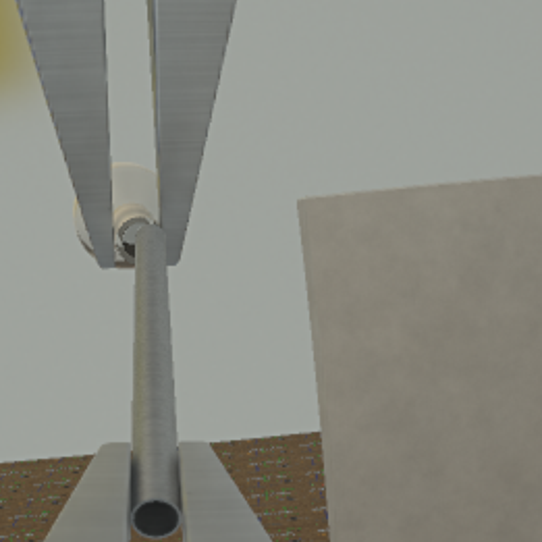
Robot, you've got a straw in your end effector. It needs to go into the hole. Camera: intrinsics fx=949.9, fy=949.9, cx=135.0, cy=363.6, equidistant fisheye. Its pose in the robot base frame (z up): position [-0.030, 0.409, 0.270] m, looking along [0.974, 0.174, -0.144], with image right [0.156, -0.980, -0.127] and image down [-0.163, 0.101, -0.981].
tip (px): (150, 238)
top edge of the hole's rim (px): (140, 222)
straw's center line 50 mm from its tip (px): (152, 316)
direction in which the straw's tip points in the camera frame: [0.01, -0.48, 0.88]
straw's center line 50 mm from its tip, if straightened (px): (170, 267)
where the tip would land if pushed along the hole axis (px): (148, 234)

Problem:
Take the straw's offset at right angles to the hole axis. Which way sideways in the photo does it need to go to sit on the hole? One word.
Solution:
left

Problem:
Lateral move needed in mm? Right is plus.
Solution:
-2.2 mm

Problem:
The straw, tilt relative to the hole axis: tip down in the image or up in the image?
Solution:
up

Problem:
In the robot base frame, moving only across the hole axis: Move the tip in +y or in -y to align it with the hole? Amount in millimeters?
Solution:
+y, 2.4 mm

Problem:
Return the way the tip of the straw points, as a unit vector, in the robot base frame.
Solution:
[0.93, 0.10, 0.34]

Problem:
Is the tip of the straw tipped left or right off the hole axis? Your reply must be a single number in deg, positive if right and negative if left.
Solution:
4

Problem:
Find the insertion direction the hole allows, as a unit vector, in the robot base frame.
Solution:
[0.97, 0.21, 0.13]

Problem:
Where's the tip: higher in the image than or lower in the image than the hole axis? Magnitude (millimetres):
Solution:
higher, 1.7 mm
